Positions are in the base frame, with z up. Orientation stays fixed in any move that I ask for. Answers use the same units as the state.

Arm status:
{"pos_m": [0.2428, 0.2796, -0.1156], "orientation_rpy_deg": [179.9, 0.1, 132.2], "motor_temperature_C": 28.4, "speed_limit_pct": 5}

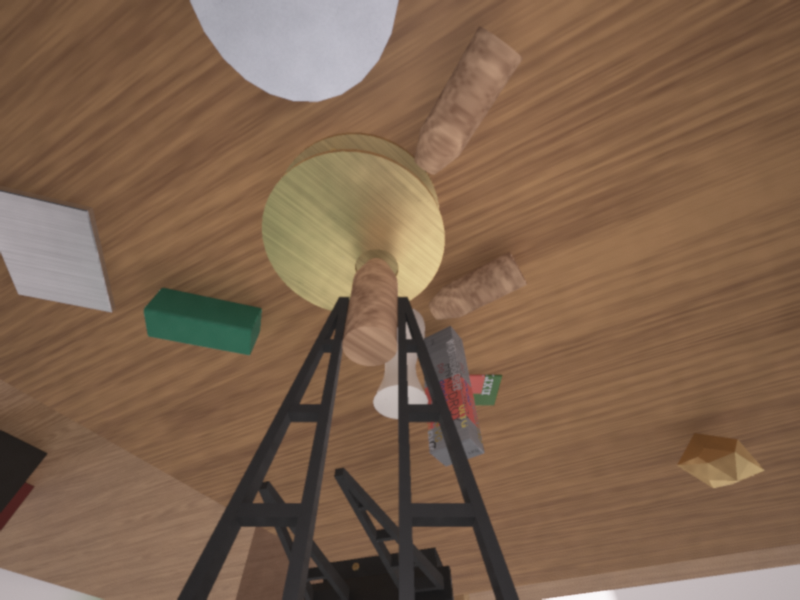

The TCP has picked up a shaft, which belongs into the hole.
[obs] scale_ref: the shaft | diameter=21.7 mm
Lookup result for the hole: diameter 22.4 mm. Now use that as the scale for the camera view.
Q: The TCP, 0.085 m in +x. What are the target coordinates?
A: [0.3278, 0.2796, -0.1156]
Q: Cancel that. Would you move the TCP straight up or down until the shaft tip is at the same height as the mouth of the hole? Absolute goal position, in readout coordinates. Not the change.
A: [0.2428, 0.2796, -0.1158]
